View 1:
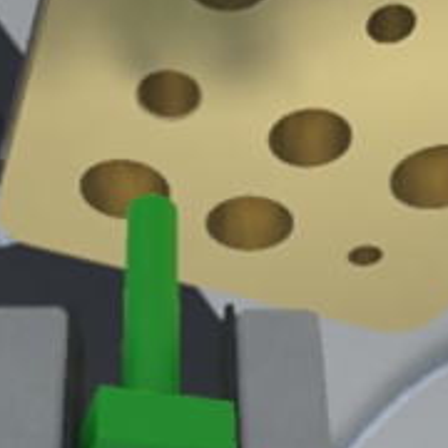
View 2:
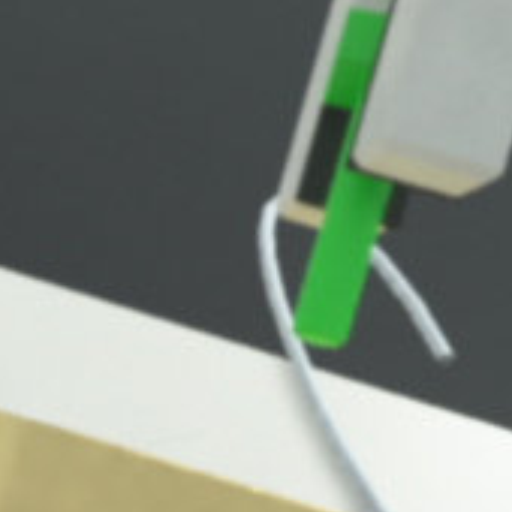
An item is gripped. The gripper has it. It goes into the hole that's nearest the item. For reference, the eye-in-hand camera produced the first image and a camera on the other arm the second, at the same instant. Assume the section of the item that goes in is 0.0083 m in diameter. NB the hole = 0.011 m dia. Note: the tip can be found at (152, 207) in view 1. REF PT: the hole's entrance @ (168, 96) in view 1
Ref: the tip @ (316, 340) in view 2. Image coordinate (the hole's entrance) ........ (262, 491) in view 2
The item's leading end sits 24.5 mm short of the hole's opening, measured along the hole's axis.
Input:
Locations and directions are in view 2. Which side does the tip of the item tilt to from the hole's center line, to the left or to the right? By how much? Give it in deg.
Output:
right, 2°
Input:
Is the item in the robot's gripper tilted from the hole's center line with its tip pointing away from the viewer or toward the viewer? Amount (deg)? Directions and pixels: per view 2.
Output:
toward, 3°
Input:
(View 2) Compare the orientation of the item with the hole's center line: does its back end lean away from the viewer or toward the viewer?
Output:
away
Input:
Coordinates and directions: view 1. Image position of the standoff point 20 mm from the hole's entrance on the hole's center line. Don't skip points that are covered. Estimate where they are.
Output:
(161, 185)
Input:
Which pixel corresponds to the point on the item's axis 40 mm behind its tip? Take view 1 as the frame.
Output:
(150, 427)
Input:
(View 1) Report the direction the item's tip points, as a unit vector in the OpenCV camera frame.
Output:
[0.01, -0.89, 0.46]
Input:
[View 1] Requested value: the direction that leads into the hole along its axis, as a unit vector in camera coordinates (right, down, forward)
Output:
[0.08, -0.89, 0.44]
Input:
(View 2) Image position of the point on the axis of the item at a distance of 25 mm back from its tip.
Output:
(362, 183)
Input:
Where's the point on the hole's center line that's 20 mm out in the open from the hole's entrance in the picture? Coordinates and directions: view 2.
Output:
(303, 368)
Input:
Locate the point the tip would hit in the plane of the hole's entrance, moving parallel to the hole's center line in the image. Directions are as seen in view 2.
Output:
(265, 492)
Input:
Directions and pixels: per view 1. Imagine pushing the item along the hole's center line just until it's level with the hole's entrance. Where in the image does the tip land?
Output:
(162, 97)
